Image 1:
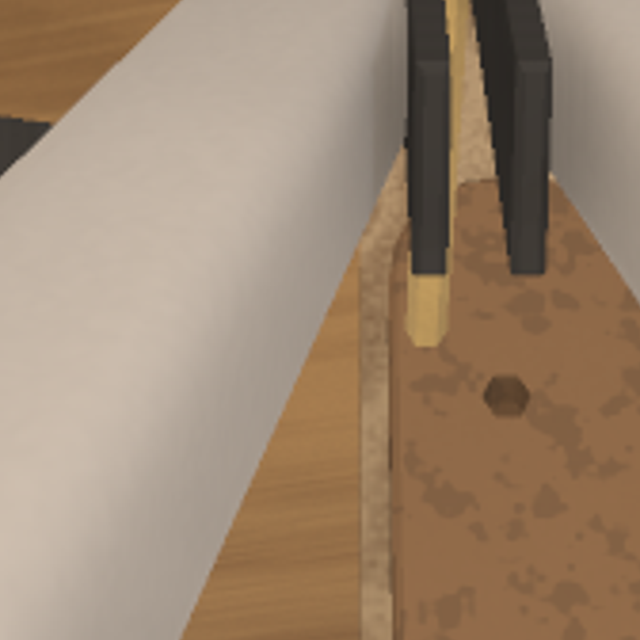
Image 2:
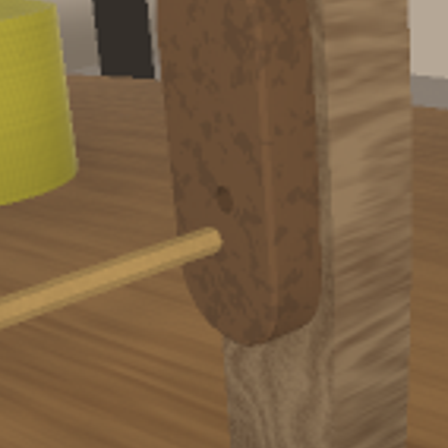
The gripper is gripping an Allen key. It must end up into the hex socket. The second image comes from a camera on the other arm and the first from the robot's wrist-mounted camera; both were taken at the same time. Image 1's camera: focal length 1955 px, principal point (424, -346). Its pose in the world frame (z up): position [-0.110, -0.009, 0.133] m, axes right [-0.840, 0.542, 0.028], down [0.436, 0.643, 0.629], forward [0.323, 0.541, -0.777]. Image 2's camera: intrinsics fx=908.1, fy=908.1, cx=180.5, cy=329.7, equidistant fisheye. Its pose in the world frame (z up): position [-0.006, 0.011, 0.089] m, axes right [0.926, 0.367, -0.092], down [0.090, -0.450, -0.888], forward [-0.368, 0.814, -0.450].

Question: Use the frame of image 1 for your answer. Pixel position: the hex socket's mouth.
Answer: (506, 396)

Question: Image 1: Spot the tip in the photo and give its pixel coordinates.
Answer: (426, 332)

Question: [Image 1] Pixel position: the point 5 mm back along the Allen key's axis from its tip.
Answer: (428, 293)

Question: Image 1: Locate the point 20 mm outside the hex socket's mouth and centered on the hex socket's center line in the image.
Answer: (522, 239)

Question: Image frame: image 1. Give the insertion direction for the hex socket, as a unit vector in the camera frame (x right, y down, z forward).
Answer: [-0.03, 0.78, 0.63]

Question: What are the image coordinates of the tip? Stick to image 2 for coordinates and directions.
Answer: (215, 238)

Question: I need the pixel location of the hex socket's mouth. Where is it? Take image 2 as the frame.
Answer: (224, 199)

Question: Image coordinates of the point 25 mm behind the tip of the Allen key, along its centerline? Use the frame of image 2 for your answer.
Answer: (16, 307)

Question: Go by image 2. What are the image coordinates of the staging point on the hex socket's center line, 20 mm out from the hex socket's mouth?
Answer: (79, 245)

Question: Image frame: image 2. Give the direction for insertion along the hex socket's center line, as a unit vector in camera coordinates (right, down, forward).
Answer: [0.83, -0.32, 0.46]

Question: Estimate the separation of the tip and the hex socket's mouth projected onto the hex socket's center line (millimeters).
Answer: 6.0 mm

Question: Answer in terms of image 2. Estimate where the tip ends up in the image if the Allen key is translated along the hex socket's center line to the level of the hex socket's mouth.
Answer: (256, 224)

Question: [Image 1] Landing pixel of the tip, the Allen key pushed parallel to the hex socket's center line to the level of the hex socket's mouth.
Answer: (423, 376)

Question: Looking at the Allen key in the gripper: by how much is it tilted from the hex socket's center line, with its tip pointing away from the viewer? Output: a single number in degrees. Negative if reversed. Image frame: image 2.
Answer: 0

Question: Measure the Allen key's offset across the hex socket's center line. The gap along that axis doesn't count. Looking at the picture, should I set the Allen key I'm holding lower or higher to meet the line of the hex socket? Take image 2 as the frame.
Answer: higher

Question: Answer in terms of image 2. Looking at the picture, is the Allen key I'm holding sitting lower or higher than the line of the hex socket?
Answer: lower

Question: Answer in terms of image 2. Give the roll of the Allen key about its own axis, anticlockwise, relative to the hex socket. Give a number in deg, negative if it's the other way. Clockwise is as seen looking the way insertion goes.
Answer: -4

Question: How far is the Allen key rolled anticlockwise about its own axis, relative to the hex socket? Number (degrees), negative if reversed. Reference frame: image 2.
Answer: -4

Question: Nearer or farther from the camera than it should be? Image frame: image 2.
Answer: nearer

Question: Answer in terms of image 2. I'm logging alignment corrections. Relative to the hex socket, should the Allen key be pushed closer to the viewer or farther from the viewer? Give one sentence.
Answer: It should be pushed farther from the viewer.

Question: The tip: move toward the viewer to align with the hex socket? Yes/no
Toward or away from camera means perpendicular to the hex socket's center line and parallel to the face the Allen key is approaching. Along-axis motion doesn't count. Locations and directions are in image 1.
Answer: Yes

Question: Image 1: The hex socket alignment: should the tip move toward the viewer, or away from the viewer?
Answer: Toward

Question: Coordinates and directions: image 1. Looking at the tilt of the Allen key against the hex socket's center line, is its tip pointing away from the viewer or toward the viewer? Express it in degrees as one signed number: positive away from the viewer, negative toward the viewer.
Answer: 0

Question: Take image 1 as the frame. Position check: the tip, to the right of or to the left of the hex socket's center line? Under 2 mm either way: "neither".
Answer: Left

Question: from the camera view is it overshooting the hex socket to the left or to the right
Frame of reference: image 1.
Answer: to the left
